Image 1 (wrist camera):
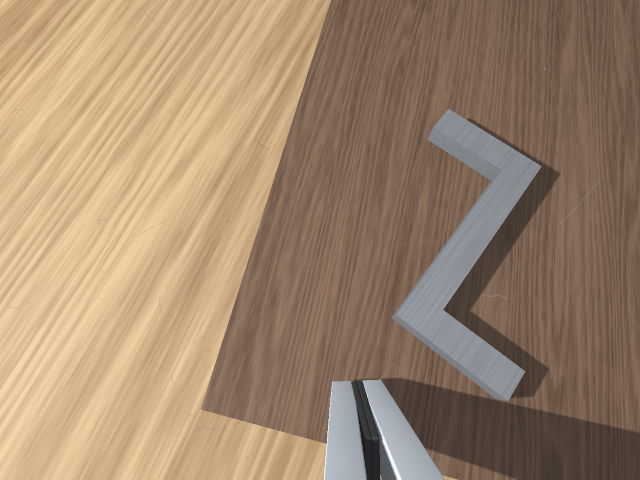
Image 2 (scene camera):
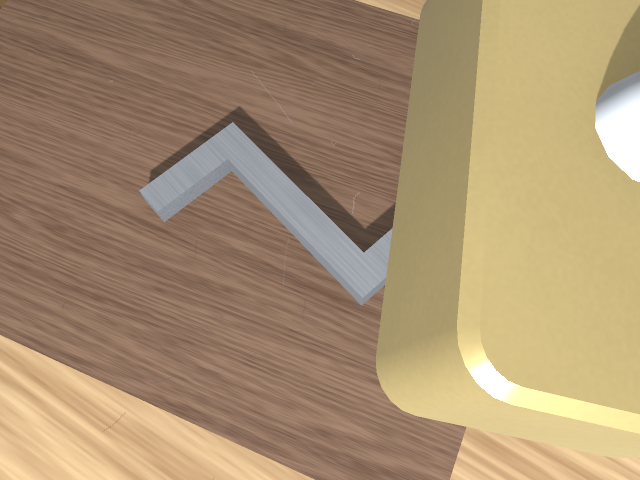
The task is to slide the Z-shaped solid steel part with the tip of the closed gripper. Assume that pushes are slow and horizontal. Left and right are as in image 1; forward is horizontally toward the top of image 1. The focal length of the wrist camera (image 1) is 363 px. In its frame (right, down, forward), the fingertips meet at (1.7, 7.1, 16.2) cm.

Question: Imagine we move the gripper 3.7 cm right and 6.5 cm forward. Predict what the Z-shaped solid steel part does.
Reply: It slides, and turns clockwise by about 10° (seen from above).
